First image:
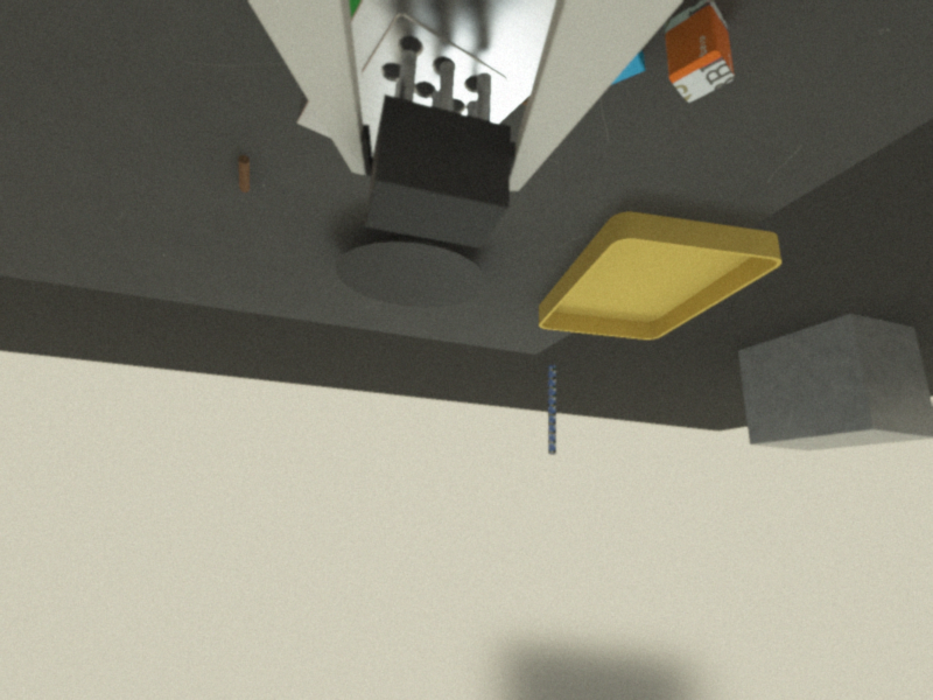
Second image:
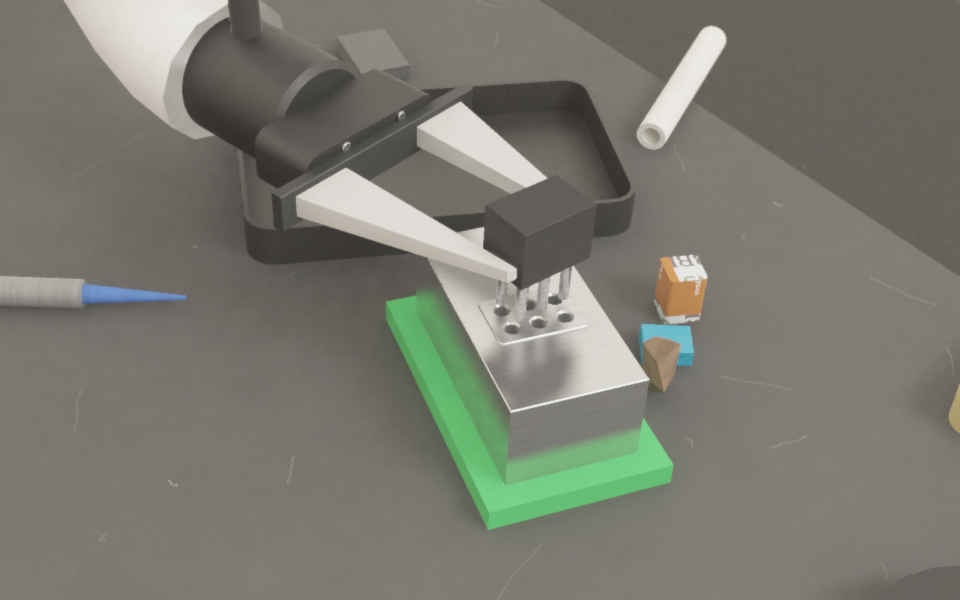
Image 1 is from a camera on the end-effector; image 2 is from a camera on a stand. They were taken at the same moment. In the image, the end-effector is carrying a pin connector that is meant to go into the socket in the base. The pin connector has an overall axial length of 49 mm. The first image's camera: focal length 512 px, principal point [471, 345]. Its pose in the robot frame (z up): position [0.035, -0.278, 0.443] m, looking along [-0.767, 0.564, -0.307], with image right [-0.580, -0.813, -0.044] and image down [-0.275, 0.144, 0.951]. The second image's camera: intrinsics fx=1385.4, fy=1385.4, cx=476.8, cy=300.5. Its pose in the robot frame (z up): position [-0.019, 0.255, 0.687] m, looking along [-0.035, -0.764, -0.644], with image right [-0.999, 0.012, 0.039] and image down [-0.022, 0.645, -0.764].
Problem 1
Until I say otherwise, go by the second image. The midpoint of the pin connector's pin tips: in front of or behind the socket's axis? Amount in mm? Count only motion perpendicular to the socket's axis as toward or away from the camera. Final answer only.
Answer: 4.3 mm behind
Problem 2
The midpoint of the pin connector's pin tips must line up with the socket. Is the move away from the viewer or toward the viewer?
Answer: toward
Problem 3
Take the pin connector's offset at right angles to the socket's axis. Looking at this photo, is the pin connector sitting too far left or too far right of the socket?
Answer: It's sitting too far left.
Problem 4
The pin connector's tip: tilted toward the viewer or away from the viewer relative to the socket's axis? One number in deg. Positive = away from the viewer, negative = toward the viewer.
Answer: 0
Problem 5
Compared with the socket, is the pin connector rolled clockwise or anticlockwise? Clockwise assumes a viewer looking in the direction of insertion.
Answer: anticlockwise
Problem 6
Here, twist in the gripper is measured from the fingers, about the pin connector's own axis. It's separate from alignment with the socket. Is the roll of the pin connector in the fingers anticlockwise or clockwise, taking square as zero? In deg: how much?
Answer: 11° clockwise
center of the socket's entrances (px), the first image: [434, 78]
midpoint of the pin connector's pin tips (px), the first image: [443, 82]
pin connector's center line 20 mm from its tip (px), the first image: [439, 133]
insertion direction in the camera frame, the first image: [0.04, -0.95, 0.31]
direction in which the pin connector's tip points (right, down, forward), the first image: [0.04, -0.95, 0.30]
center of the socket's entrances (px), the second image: [533, 313]
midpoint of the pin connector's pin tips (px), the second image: [532, 299]
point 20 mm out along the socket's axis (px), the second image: [536, 276]
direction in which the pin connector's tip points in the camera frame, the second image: [-0.05, 0.77, 0.64]
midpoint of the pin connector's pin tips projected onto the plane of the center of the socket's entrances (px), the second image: [531, 306]
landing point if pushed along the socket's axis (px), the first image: [444, 71]
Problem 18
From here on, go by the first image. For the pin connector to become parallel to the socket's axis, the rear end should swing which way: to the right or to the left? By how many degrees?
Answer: 0°
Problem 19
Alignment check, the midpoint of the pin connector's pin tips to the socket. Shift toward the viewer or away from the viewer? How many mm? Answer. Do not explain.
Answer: 3.2 mm away
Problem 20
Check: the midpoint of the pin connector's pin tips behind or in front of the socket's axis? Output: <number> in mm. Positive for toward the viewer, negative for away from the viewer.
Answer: 3.2
